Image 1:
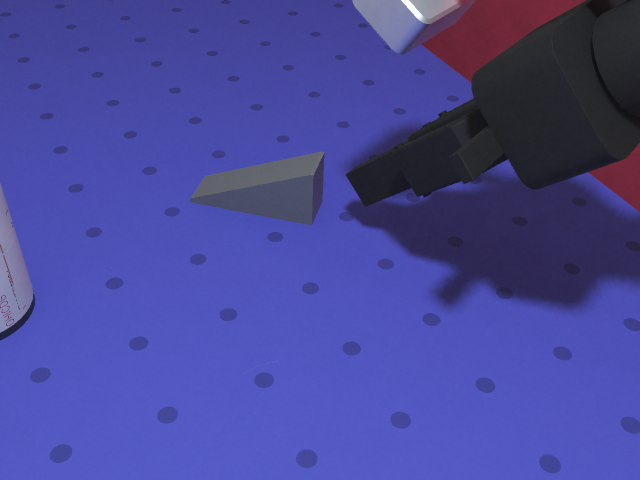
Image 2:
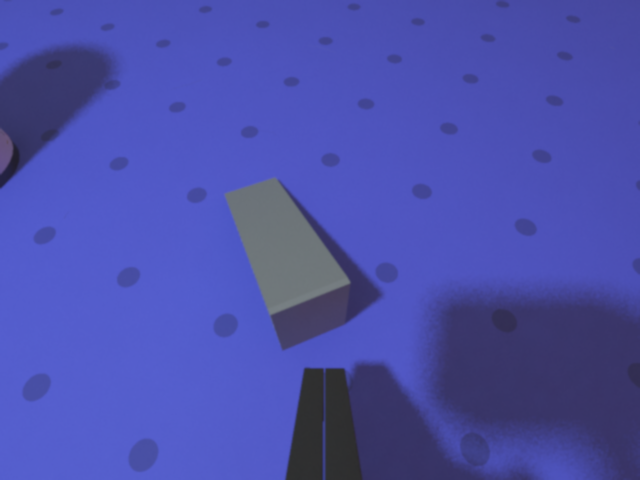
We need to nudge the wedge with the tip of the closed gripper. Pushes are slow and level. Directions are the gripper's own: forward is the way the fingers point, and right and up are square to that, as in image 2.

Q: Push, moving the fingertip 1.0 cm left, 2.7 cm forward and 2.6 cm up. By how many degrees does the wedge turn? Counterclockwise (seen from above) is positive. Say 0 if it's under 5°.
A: 0
